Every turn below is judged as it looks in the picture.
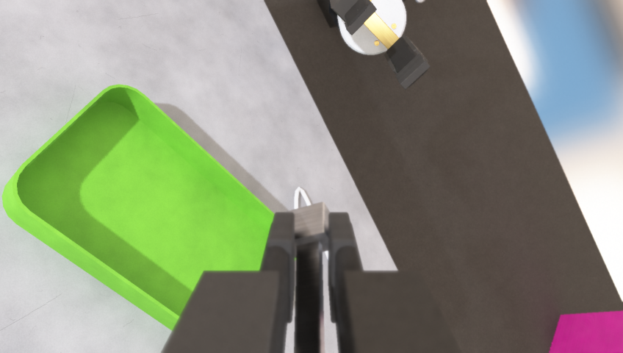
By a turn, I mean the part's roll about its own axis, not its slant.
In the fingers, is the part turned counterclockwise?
Yes
